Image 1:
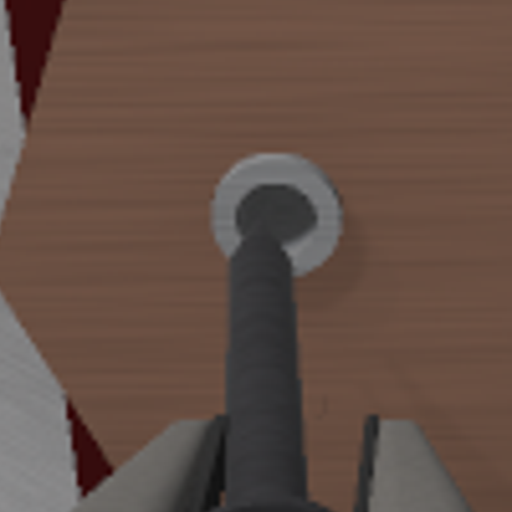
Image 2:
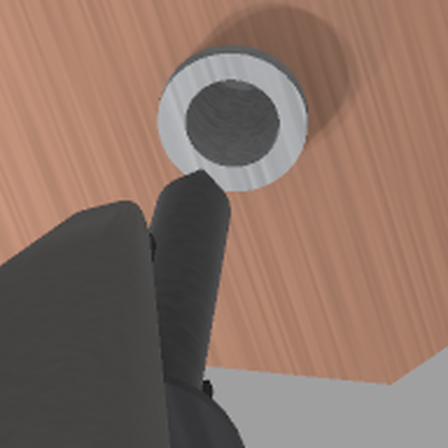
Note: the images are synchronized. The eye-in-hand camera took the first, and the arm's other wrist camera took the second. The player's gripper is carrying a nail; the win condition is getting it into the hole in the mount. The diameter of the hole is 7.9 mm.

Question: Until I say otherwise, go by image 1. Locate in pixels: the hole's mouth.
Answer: (276, 220)
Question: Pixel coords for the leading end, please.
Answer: (259, 225)
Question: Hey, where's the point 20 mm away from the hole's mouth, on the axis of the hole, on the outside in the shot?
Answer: (262, 319)
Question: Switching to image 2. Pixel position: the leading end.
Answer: (201, 174)
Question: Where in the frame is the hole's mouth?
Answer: (232, 123)
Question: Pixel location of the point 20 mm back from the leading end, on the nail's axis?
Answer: (180, 266)
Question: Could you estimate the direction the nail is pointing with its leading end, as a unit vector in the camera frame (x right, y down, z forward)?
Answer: [-0.01, -0.36, 0.93]
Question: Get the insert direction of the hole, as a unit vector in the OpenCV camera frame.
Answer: [0.00, -0.44, 0.90]
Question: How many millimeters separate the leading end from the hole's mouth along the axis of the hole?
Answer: 6 mm
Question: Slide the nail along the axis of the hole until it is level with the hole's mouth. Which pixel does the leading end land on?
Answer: (207, 142)
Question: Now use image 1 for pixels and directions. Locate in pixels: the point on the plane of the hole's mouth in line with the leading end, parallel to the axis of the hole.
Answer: (263, 196)
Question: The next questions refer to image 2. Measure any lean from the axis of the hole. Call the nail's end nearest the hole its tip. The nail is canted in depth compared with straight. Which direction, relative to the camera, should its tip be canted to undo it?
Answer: Toward the camera
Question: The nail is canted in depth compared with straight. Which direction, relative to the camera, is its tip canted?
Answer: Away from the camera
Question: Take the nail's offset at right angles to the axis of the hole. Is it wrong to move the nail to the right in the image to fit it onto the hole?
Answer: No
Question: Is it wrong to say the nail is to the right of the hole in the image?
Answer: Yes
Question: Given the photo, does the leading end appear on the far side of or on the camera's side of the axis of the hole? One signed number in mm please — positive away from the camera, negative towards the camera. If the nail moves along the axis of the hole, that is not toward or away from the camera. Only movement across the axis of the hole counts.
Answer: 2
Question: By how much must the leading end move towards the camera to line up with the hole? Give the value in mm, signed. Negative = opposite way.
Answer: 2
